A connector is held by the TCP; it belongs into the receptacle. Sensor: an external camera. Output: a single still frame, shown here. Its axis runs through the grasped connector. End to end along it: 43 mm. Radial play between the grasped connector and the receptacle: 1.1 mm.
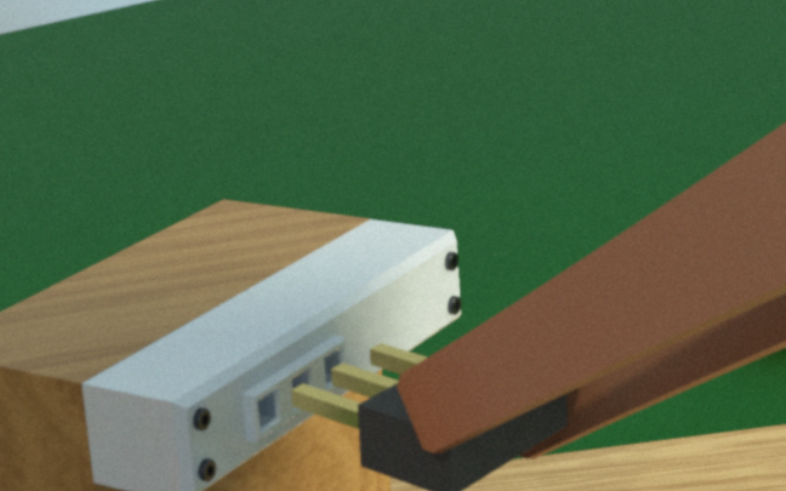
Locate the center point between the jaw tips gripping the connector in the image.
[461, 422]
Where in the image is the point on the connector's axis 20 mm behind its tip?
[414, 399]
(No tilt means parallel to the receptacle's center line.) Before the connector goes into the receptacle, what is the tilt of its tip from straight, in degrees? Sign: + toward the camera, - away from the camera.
-6°
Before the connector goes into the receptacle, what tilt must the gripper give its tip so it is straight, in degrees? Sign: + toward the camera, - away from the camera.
+6°
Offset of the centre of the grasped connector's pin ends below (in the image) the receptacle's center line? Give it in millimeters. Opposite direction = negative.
-4
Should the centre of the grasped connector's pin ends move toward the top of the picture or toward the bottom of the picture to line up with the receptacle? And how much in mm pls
4 mm down
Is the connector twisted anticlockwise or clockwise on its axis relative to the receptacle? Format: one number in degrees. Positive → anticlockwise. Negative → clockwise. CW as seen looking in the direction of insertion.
1
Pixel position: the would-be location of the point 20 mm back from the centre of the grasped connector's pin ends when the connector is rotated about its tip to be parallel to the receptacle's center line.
[422, 389]
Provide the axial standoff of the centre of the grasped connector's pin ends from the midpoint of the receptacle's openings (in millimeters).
8
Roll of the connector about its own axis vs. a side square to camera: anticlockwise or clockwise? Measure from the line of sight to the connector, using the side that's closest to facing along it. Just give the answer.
anticlockwise
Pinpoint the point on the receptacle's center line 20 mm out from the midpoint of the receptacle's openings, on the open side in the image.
[386, 404]
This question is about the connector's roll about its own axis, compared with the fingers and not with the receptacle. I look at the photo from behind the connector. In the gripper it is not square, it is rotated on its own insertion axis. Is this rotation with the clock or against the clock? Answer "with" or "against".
against
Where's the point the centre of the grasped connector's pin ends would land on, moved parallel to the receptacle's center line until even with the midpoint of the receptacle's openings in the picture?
[306, 368]
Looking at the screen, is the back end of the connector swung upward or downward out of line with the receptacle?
downward
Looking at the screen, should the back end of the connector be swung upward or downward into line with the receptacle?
upward
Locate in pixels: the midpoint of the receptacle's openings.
[302, 388]
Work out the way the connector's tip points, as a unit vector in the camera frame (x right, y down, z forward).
[-0.72, -0.18, 0.67]
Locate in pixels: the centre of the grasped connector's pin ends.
[337, 374]
